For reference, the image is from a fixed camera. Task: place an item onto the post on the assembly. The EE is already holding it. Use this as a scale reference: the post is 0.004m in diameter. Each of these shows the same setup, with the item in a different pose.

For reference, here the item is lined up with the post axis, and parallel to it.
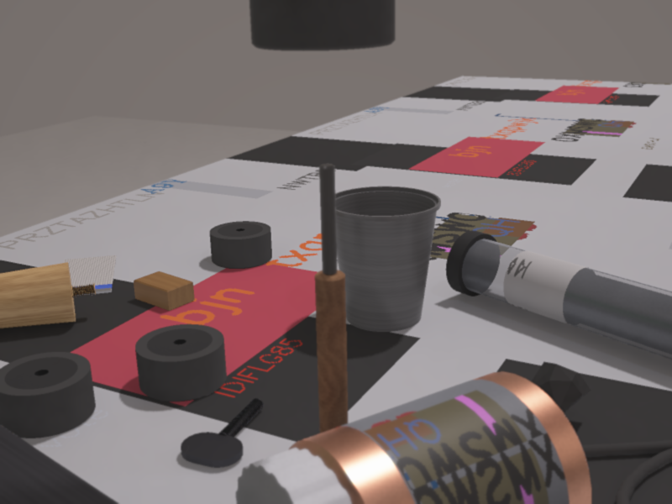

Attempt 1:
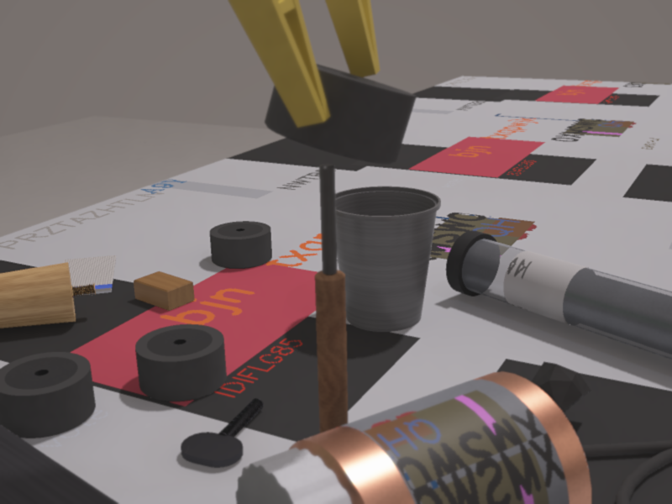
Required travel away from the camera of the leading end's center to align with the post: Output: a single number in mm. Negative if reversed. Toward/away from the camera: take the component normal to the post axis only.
-1
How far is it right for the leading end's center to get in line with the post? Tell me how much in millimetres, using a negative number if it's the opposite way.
-1
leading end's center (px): [330, 143]
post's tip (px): [326, 164]
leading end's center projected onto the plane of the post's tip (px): [330, 164]
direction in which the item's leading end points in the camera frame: [-0.28, 0.93, 0.24]

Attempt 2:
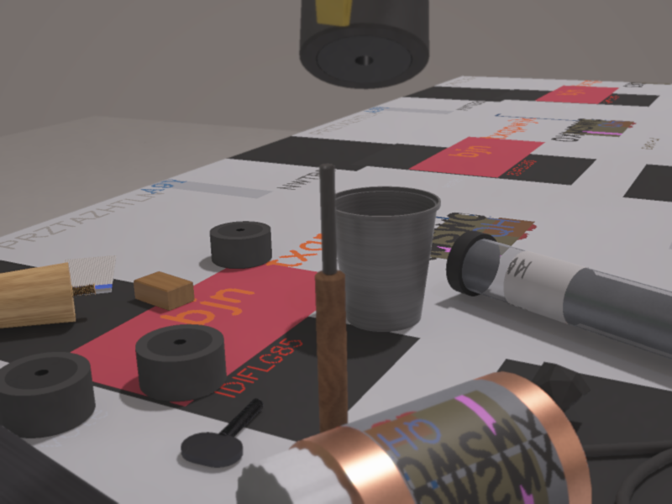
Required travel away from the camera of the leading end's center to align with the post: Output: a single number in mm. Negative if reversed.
-19
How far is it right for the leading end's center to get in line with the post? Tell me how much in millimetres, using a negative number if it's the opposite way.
-10
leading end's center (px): [364, 60]
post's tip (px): [326, 164]
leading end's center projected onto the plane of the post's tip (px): [365, 148]
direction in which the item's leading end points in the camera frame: [-0.02, 0.96, -0.28]

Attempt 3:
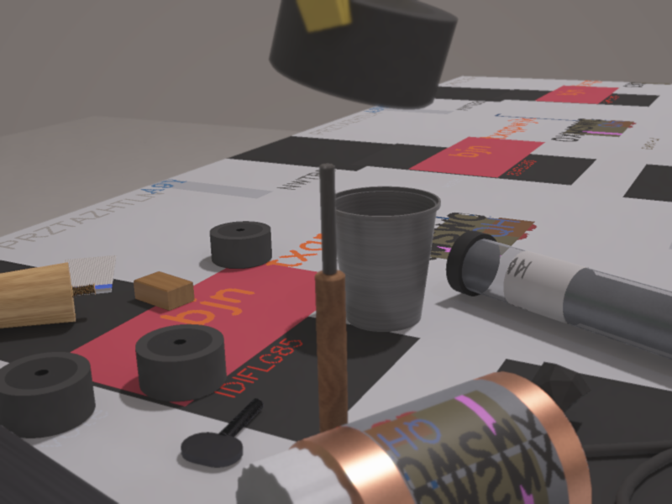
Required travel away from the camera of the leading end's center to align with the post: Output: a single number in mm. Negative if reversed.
34
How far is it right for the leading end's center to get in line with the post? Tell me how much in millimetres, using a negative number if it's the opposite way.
-6
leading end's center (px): [351, 82]
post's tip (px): [326, 164]
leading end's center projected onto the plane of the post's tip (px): [353, 199]
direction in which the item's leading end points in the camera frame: [-0.24, 0.89, 0.39]

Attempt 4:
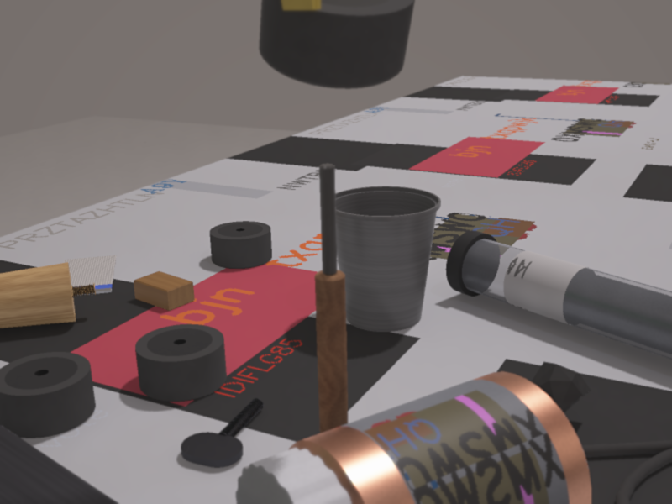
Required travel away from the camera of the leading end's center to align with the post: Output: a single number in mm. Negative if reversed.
4
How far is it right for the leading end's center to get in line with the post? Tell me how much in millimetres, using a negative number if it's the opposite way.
-2
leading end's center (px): [331, 56]
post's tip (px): [326, 164]
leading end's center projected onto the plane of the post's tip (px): [334, 168]
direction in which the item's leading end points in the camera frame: [-0.11, 0.79, 0.61]
